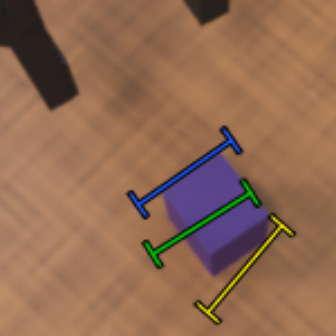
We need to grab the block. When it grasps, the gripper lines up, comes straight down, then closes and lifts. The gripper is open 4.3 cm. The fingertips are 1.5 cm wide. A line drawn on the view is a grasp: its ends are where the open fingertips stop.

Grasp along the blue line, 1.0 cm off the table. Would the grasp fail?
Yes.
